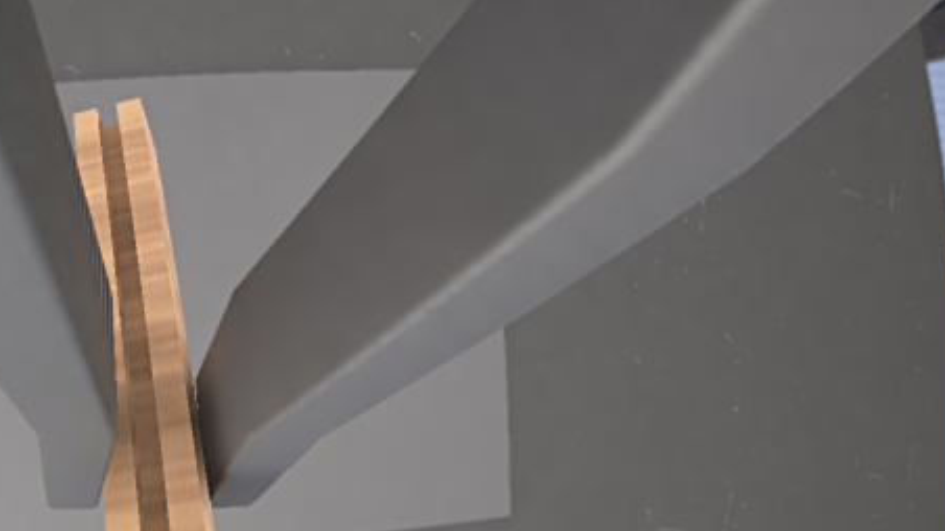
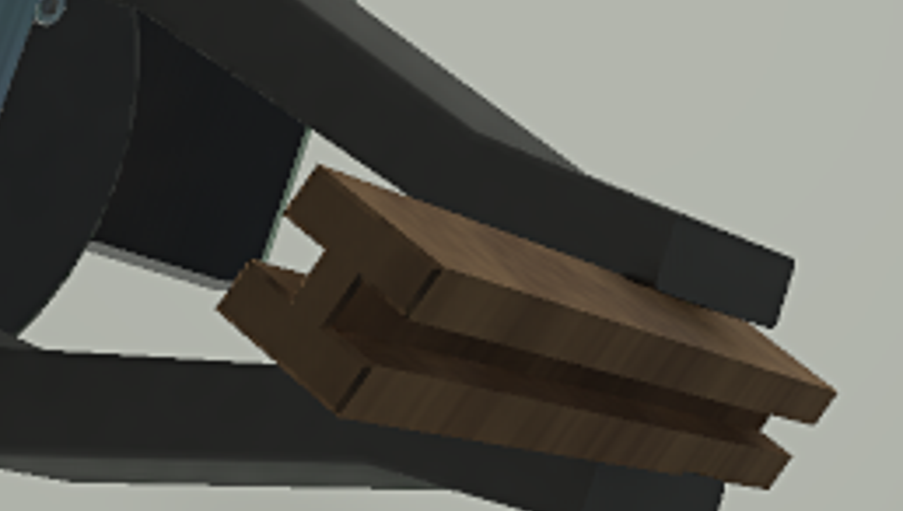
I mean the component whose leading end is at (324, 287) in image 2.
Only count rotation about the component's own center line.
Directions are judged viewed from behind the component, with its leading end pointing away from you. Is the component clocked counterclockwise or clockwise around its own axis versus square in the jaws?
counterclockwise
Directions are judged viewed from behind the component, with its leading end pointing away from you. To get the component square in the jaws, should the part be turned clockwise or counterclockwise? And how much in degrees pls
clockwise, 19°
